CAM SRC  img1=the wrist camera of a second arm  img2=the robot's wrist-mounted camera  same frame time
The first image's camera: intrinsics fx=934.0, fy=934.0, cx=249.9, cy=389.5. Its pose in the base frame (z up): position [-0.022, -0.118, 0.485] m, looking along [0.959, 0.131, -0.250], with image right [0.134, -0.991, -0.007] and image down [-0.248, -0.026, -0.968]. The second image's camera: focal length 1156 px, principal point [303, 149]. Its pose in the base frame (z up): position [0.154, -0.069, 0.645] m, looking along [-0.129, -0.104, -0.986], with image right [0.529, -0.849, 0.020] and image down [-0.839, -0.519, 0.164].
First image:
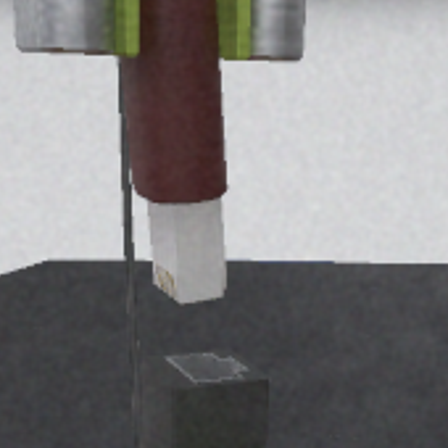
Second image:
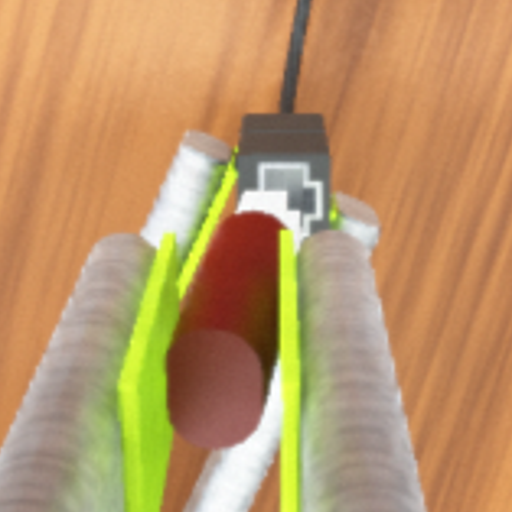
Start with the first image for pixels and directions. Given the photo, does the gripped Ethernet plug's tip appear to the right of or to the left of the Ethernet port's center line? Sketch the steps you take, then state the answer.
Leading end at [187, 291], Ethernet port at [203, 367]
Gap along the axis ≈ 12.5 mm
Pushed straight in, it lands at [186, 369]
Its miss has a component of 16.8 px to the left
Scale that way ≈ 6.36 px/mm
Offset = 16.8 / 6.36 = 2.6 mm
Answer: left

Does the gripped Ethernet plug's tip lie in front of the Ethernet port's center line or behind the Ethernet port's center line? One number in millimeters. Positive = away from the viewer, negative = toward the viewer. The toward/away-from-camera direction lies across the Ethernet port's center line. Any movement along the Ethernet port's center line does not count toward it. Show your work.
The first image: leading end at [187, 291], Ethernet port at [203, 367]
The second image: leading end at [266, 224], Ethernet port at [284, 201]
Let g be the gap along the axis, d the offset away from the first image's camera, and s the offset to the right in the first image
s ≈ -2.6 mm
In the first image it looks 11.5 mm out along the axis: 0.95 g + 0.31 d = 11.5
In the second image it looks 3.8 mm out along the axis: 0.3 g - 0.88 d + 0.36 s = 3.8
Solving: g = 12.5 mm, d = -1.1 mm
Answer: -1.1

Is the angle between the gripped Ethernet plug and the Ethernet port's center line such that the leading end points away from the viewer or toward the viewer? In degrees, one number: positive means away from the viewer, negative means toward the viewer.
4

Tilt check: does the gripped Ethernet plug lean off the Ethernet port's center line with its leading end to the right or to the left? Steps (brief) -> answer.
Leading end at [187, 291]
30 mm back along its center line: [171, 85]
If it were straight, that would be at [190, 84]
The difference has a component of 18.4 px to the left
At about 7.14 px/mm, that's 18.4 / 7.14 = 2.6 mm
Its back end leans asin(2.6 / 30) = 5° that way, so its leading end points to the right
Answer: right

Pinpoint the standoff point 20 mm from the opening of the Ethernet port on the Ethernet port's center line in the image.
[206, 241]

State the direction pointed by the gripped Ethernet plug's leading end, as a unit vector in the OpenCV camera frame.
[0.05, 0.91, 0.40]

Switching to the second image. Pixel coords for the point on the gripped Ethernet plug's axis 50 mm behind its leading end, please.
[218, 372]

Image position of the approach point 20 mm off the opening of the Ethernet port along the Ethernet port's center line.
[284, 240]

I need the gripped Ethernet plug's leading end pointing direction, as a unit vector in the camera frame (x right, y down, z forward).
[0.08, -0.29, 0.95]

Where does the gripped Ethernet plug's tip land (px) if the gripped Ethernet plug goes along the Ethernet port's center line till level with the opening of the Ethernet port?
[267, 201]

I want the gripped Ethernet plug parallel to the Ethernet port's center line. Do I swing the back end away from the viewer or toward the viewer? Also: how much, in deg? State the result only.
toward, 2°

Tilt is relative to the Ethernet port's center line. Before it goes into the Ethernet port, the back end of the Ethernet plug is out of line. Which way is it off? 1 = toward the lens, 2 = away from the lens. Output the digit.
2
